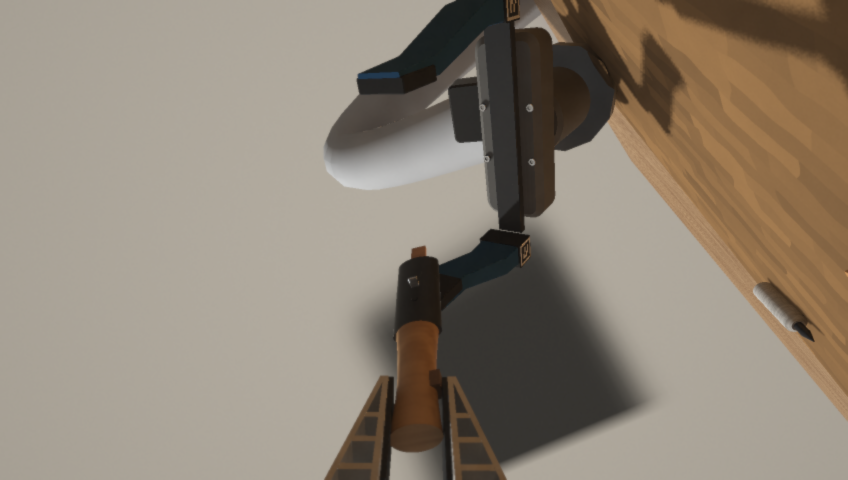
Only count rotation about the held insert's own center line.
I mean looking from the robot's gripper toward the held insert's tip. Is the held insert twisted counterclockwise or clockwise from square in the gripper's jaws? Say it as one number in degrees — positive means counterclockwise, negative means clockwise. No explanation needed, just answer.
16
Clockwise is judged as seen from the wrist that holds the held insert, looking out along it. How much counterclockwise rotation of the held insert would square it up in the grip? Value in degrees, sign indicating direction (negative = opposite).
-16
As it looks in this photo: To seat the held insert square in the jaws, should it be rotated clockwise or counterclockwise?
Clockwise
